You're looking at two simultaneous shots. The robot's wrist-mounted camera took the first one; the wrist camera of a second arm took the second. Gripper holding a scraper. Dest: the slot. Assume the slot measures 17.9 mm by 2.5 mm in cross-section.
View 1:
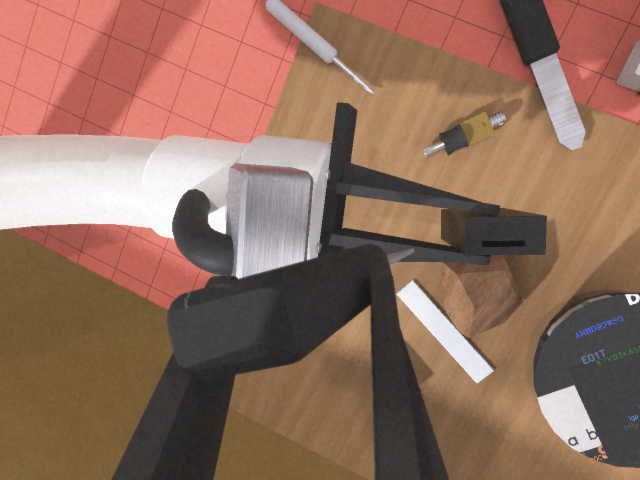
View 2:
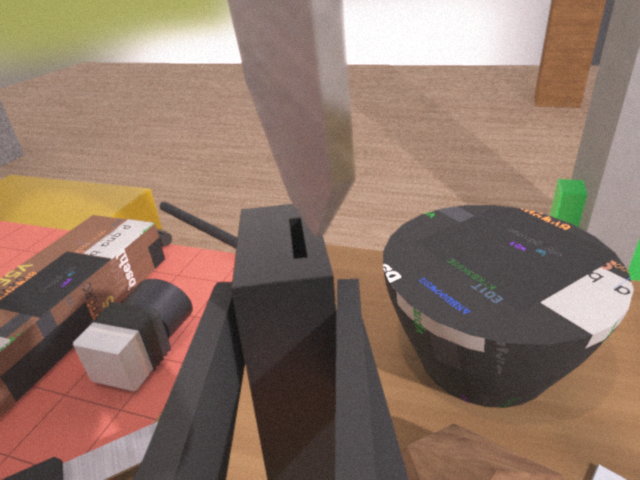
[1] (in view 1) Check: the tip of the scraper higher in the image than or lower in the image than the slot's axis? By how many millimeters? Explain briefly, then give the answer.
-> Leading end at (395, 253), slot at (503, 243)
Gap along the axis ≈ 24.2 mm
Pushed straight in, it lands at (391, 245)
Its miss has a component of 2.4 px down in the image
Scale that way ≈ 2.33 px/mm
Offset = 2.4 / 2.33 = 1.0 mm
Answer: lower, 1.0 mm

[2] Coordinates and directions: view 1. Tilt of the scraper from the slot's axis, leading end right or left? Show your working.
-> Leading end at (395, 253)
50 mm back along its center line: (361, 269)
If it were straight, that would be at (409, 281)
The difference has a component of 47.8 px left
At about 3.67 px/mm, that's 47.8 / 3.67 = 13.0 mm
Its rear end leans asin(13.0 / 50) = 15° that way, so its leading end points right
Answer: right

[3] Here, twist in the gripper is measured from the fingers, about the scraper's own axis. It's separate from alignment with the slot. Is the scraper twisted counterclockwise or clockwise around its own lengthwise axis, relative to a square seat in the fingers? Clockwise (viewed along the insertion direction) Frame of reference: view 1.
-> counterclockwise

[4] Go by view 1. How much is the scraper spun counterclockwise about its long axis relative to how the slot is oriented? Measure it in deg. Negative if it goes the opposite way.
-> 16

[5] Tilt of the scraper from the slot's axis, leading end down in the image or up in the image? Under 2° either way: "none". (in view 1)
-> down
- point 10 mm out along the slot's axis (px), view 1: (511, 247)
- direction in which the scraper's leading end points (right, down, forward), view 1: [0.33, -0.06, 0.94]
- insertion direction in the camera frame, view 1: [0.07, -0.12, 0.99]
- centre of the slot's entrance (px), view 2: (297, 236)
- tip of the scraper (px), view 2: (305, 214)
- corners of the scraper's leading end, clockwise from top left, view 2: (288, 197), (296, 194), (324, 234), (315, 237)
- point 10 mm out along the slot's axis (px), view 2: (292, 186)
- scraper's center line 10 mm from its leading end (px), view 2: (285, 92)
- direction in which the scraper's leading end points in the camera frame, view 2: [0.10, 0.74, 0.66]
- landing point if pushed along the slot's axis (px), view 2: (327, 435)
